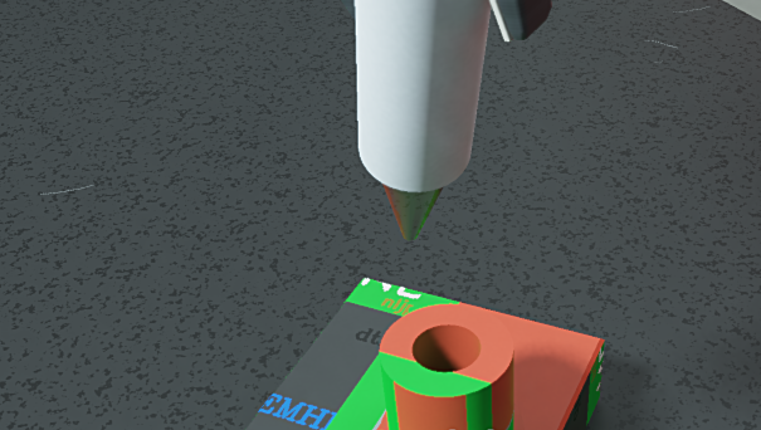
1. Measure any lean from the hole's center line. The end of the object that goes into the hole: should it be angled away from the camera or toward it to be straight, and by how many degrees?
Toward the camera, 20°

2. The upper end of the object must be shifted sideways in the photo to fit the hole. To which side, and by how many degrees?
Left, 5°

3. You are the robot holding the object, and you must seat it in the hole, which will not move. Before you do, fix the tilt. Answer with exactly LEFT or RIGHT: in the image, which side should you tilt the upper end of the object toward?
LEFT

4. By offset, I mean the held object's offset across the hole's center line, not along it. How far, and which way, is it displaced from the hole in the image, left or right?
4.4 mm left

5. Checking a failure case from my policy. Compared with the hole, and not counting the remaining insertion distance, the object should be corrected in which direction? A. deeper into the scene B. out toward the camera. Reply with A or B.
A
